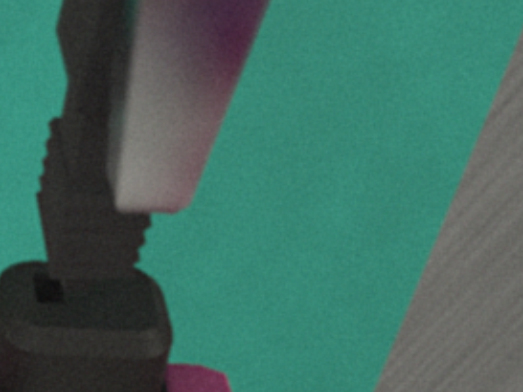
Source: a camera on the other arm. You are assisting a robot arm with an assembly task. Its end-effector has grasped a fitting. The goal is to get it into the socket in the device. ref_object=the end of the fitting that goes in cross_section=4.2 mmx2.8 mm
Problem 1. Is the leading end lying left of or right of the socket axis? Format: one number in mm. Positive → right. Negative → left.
2.4
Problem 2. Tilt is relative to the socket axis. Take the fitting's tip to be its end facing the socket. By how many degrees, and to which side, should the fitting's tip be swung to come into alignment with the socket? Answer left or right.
2.8 degrees, right
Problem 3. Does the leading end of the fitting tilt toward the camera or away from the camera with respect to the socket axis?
away
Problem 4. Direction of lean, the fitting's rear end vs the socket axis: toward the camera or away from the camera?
toward
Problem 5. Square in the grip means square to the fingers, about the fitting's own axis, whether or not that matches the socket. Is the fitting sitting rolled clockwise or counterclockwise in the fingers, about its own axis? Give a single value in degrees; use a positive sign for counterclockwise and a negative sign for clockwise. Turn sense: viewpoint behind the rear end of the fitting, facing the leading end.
5.5
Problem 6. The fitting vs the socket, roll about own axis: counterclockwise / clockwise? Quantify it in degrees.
counterclockwise, 5.4 degrees
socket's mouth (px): (48, 287)
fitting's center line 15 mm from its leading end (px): (94, 188)
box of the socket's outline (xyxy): [34, 273, 64, 303]
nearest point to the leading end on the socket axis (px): (51, 272)
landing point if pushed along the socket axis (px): (70, 290)
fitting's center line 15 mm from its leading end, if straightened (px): (89, 166)
